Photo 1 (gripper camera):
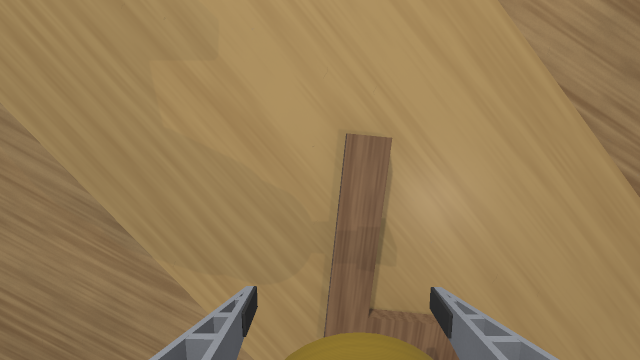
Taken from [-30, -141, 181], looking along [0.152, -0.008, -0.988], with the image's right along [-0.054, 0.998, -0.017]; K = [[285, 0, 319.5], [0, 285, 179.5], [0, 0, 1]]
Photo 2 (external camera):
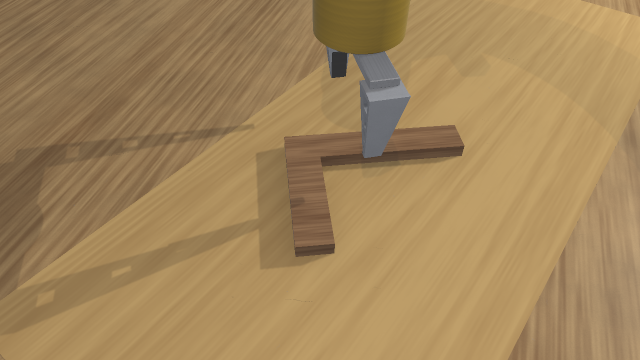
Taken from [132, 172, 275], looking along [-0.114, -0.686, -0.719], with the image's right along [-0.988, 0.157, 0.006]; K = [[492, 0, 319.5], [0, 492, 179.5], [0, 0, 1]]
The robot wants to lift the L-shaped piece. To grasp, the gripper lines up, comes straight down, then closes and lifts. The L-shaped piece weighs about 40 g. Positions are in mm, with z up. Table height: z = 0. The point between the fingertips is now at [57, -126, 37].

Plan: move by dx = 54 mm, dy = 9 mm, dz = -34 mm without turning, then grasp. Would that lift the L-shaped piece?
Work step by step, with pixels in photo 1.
Open fingertips: [279, 341] and [415, 343]
Their height above the table: 2 mm
Way in: a finger hits the L-shaped piece at [421, 343].
Answer: No.
